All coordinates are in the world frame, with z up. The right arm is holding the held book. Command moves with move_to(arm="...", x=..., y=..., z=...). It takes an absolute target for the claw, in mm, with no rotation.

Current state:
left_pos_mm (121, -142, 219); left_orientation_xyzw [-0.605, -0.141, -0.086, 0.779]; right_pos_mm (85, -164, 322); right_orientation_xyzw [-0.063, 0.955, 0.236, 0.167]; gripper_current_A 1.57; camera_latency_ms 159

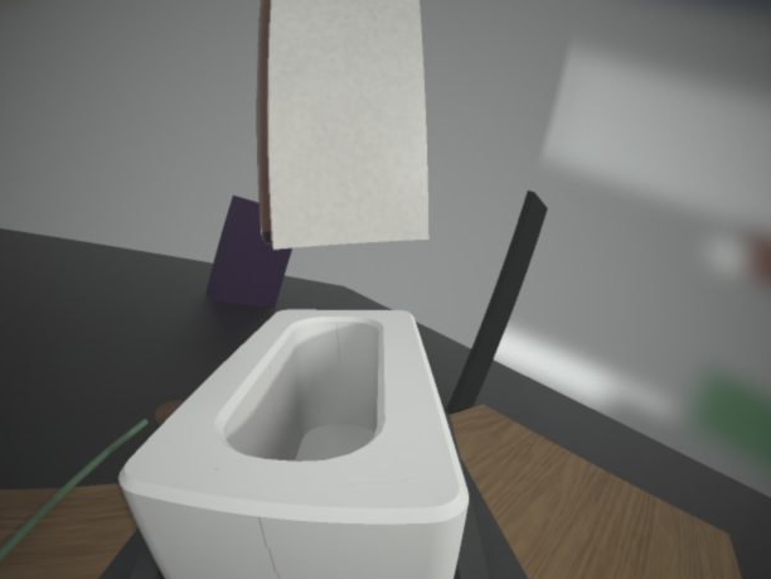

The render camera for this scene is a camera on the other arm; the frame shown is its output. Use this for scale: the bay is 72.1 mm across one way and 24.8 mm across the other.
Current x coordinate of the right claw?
85 mm

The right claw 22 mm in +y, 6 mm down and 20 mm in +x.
move_to(arm="right", x=105, y=-142, z=316)
